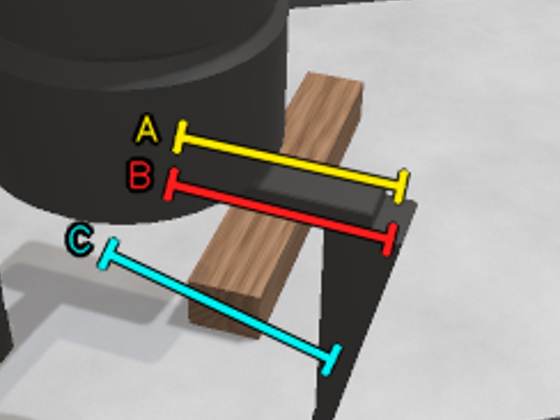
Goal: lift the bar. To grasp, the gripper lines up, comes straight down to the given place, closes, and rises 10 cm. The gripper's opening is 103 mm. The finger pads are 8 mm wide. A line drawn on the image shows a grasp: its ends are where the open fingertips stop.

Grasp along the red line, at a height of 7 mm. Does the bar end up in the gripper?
Yes
